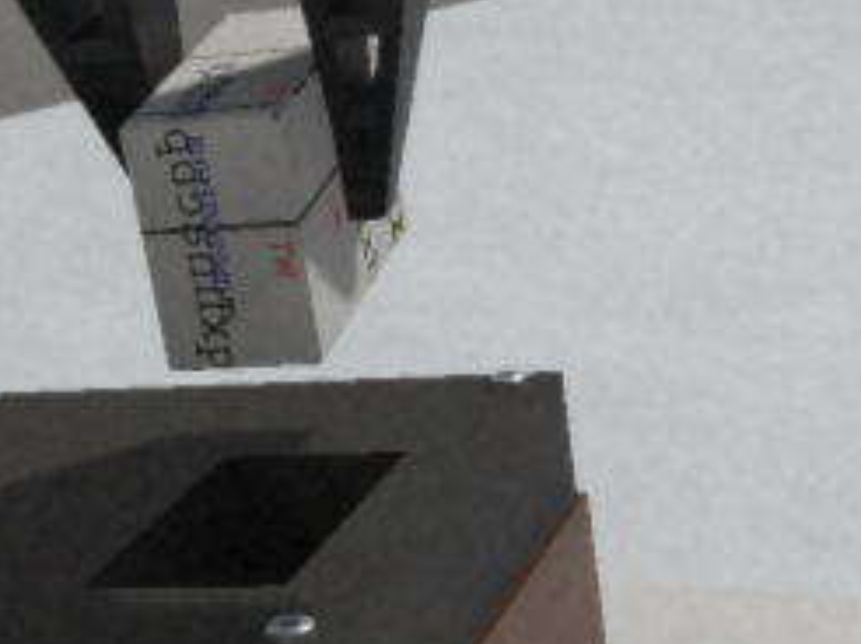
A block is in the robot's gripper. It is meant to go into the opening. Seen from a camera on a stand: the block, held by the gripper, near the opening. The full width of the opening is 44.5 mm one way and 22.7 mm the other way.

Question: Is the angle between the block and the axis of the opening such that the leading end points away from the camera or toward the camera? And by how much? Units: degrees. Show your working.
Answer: If it were straight, the block would be seen about 77° from end-on
It's seen about 69° from end-on
Its rear end leans 77 - 69 = 8° toward the camera, so its leading end points away from the camera
Answer: Away, 8°

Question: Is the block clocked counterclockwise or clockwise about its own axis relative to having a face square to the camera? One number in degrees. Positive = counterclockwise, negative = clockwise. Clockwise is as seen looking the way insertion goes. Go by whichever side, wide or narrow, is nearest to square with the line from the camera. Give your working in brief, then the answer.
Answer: Across its leading end, its midline runs from (225, 302) to (364, 294)
Square to the camera, that would run from (222, 311) to (366, 285)
So it's rolled about 20° clockwise
Answer: -20

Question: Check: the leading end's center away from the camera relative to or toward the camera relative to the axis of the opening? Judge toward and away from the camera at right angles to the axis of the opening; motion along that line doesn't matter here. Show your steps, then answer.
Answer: Leading end at (294, 298), opening at (252, 516)
Gap along the axis ≈ 18.5 mm
Pushed straight in, it lands at (315, 450)
Its miss has a component of 56.6 px away from the camera
Scale that way ≈ 2.56 px/mm
Offset = 56.6 / 2.56 = 22.1 mm
Answer: Away

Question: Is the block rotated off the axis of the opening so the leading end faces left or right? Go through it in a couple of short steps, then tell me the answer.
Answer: Leading end at (294, 298)
20 mm back along its center line: (264, 137)
If it were straight, that would be at (271, 130)
The difference has a component of 8.3 px left
At about 8.73 px/mm, that's 8.3 / 8.73 = 1.0 mm
Its rear end leans asin(1.0 / 20) = 3° that way, so its leading end points right
Answer: Right

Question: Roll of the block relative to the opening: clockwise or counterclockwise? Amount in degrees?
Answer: Counterclockwise, 2°

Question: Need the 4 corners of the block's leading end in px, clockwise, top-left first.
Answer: (271, 240), (403, 231), (321, 364), (175, 371)

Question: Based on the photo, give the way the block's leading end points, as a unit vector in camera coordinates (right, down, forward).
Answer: [0.19, 0.93, 0.31]

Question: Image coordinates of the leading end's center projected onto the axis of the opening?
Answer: (229, 353)
